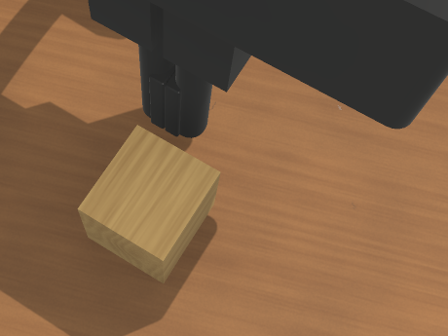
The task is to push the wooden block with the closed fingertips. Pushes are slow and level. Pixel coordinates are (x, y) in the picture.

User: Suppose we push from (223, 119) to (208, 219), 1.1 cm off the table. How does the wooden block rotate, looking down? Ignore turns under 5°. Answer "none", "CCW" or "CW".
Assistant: CW

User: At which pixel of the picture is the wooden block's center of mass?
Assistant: (150, 206)

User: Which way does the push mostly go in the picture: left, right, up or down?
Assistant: down
